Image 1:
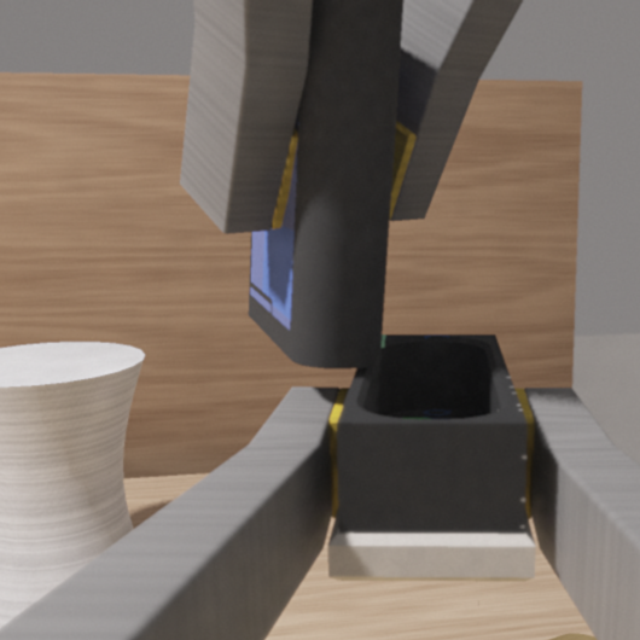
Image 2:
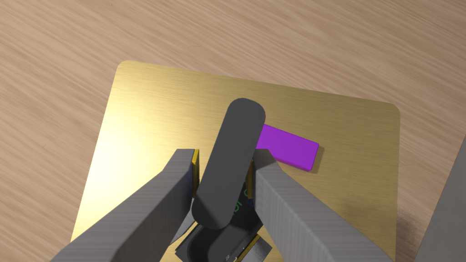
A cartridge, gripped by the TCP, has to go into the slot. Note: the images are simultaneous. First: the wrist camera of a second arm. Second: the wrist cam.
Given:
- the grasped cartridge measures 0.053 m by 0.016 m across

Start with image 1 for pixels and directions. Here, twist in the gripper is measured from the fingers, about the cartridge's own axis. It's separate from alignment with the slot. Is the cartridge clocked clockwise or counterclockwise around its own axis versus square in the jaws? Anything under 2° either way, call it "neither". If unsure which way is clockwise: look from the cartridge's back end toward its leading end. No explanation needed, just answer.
clockwise
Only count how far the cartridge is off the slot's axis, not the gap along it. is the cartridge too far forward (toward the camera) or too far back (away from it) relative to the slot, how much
too far back, 20 mm
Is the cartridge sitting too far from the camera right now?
Yes
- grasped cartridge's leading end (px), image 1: (307,335)
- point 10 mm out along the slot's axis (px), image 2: (232,225)
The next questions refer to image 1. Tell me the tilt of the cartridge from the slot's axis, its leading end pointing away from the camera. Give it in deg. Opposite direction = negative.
0
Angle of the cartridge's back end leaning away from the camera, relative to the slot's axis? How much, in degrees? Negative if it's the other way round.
0
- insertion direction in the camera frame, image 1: [0.00, 0.98, 0.20]
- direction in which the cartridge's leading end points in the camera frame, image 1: [-0.07, 0.98, 0.20]
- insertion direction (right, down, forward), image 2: [-0.03, 0.24, 0.97]
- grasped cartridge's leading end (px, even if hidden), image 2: (220,171)
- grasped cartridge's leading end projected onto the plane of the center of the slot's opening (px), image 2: (220,171)
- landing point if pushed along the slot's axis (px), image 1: (308,348)
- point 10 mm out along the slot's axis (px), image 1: (432,314)
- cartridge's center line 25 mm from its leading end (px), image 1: (313,207)
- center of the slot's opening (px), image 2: (231,224)
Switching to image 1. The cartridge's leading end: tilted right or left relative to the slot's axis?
left
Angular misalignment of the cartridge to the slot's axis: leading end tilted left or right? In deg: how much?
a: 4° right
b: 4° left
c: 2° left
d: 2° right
b
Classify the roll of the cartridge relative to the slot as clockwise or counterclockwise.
counterclockwise
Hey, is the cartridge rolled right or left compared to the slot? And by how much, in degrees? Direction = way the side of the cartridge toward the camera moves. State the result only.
22° right
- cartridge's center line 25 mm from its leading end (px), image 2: (223,167)
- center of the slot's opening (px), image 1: (432,369)
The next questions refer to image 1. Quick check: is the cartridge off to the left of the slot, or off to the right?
It's off to the left.
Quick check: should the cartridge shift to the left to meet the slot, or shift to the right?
It should shift to the right.
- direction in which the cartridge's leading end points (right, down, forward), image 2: [-0.09, 0.19, 0.98]
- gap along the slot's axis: 0.3 cm
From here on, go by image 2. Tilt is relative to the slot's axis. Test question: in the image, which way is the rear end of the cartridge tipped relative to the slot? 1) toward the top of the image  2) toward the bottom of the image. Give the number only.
2
